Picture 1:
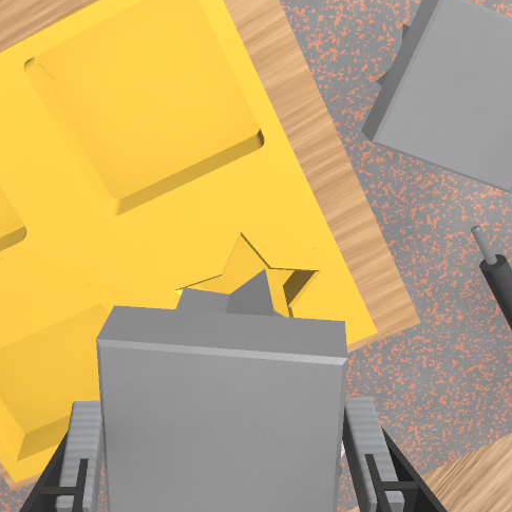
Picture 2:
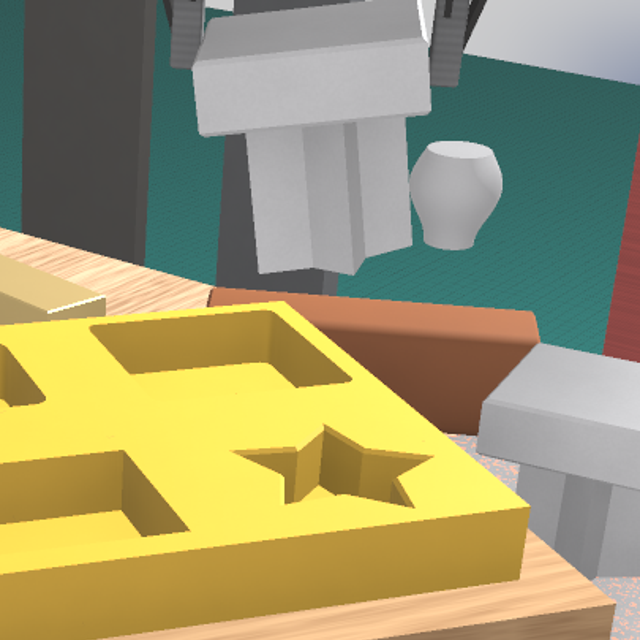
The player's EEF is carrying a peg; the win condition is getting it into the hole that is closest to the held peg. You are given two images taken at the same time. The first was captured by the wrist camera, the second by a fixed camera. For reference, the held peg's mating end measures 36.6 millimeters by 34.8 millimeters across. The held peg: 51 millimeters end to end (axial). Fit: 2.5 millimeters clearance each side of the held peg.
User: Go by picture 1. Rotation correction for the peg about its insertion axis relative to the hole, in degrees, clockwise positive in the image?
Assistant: -26
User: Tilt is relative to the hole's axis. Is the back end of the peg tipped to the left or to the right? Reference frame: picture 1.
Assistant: left
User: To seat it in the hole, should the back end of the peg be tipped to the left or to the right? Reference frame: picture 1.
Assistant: right
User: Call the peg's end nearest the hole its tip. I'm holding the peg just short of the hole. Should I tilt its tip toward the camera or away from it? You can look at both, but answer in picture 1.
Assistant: Toward the camera.
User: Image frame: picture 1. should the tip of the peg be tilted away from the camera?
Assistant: no
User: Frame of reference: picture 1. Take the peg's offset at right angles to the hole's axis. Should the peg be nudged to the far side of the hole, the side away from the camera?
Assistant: Yes
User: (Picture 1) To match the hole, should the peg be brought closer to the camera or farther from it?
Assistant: Farther
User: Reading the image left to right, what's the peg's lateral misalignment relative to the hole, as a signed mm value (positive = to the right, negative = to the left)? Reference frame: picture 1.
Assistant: -3.7 mm
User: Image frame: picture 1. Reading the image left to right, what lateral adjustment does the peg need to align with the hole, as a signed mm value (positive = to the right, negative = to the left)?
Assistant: +3.7 mm
